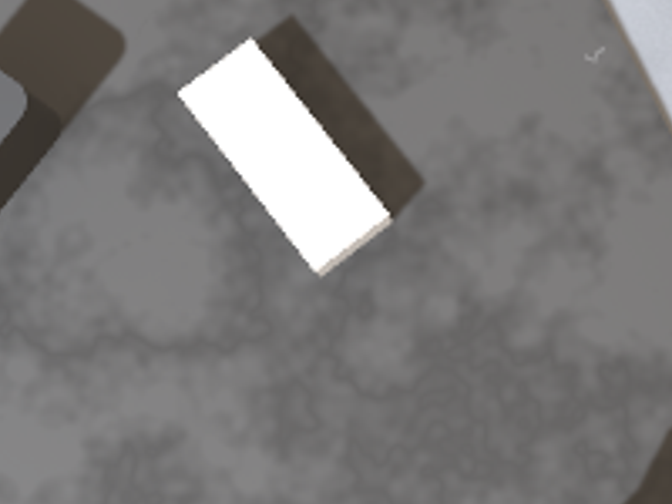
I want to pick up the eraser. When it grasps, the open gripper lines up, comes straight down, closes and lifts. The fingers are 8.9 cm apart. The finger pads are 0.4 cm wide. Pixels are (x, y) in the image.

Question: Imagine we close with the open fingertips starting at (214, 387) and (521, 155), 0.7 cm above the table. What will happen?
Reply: The fingers miss it, and close on air.
